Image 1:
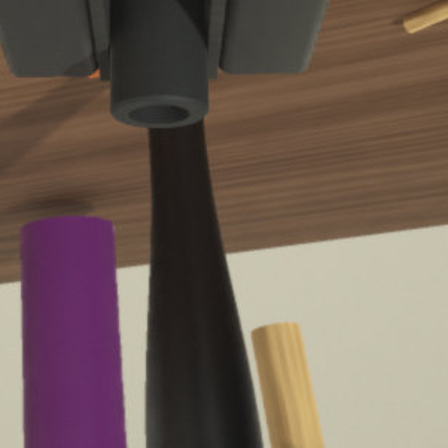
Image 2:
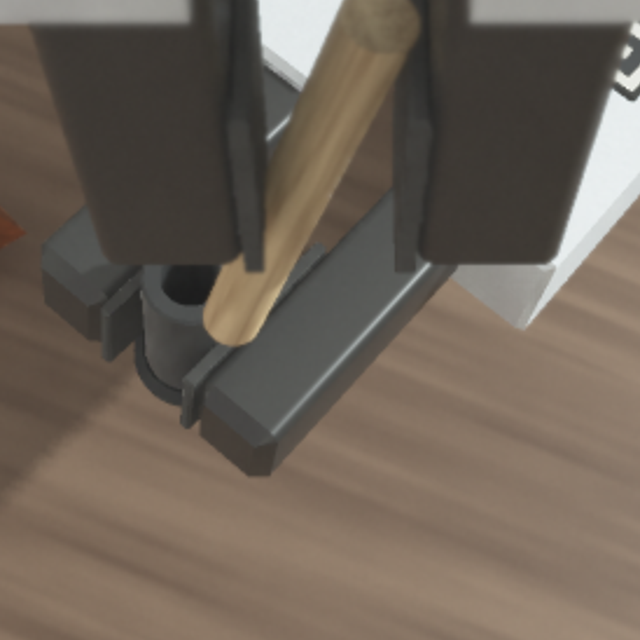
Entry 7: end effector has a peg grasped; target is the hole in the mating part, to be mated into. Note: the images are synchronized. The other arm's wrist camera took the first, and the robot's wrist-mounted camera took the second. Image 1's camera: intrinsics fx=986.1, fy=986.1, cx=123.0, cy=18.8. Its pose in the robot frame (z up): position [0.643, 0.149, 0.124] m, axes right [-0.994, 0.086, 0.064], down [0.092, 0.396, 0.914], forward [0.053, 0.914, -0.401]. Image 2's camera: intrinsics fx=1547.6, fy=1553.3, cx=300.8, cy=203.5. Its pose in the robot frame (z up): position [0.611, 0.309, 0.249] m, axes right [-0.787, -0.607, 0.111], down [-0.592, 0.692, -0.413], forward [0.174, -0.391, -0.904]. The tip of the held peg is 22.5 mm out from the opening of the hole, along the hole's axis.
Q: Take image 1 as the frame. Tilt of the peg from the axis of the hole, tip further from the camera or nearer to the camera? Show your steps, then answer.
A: If it were straight, the peg would be seen about 84° from end-on
It's seen about 78° from end-on
Its rear end leans 84 - 78 = 6° nearer to the camera, so its tip points further from the camera
Answer: Further

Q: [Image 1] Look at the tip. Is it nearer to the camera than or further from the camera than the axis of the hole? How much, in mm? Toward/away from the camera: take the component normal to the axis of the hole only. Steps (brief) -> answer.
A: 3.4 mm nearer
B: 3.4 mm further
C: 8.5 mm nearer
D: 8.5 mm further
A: Image 1: tip at (275, 329), hole at (159, 114)
Image 2: tip at (231, 318), hole at (190, 277)
Let g be the gap along the axis, d the offset away from image 1's camera, and s the offset to the right in image 1
s ≈ 11.9 mm
In image 1 it looks 23.8 mm out along the axis: 0.95 g + 0.3 d - 0.02 s = 23.8
In image 2 it looks -3.9 mm out along the axis: 0.4 g - 0.71 d - 0.58 s = -3.9
Solving: g = 22.6 mm, d = 8.5 mm
Answer: D

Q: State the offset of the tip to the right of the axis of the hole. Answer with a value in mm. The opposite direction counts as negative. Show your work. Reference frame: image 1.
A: Tip at (275, 329), hole at (159, 114)
Gap along the axis ≈ 22.5 mm
Pushed straight in, it lands at (262, 133)
Its miss has a component of 102.4 px to the right
Scale that way ≈ 8.64 px/mm
Offset = 102.4 / 8.64 = 11.9 mm
Answer: 11.9

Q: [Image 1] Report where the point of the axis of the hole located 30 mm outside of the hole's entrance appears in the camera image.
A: (165, 399)

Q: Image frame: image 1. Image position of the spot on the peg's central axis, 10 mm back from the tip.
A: (293, 425)

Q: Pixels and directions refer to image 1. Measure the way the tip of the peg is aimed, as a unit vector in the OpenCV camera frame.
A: [-0.12, -0.85, 0.51]

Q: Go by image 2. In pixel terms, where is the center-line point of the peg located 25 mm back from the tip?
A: (291, 196)

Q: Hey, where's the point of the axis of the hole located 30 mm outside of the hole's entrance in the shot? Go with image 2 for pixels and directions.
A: (190, 147)

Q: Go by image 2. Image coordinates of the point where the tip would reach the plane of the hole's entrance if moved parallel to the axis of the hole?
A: (227, 398)

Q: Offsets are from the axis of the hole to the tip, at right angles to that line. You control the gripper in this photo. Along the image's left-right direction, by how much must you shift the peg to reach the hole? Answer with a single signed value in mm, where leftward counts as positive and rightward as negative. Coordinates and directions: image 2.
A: +4.3 mm

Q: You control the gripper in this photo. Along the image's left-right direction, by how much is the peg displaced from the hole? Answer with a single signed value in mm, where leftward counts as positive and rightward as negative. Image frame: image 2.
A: -4.3 mm

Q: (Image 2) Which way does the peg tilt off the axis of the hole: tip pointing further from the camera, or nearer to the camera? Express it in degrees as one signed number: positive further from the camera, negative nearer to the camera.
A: -1
